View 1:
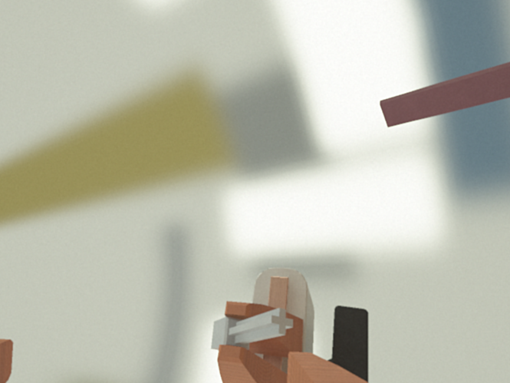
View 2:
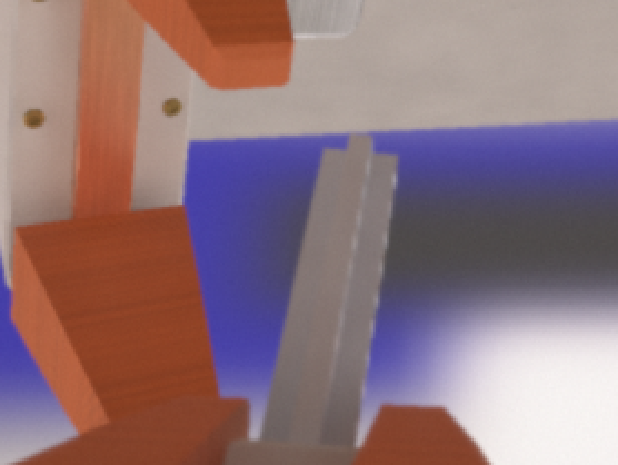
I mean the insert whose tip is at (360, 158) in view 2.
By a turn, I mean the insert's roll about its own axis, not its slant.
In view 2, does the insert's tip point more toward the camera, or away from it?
away
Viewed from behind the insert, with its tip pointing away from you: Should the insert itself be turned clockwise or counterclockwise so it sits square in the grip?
counterclockwise
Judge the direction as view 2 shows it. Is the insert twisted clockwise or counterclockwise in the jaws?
clockwise
